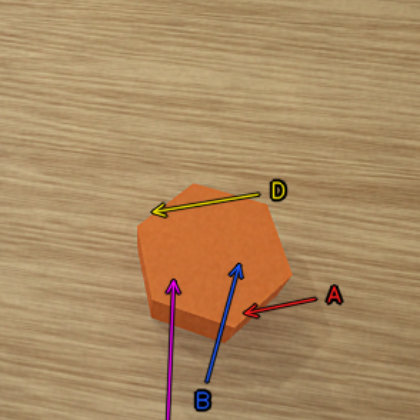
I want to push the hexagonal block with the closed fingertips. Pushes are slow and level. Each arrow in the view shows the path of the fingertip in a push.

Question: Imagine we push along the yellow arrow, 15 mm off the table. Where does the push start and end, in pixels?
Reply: From [258, 194] to [153, 212]

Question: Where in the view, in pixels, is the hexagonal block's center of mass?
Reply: [208, 261]

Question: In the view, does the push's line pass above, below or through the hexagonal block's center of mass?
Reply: Above it

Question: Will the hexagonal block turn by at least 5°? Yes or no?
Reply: Yes
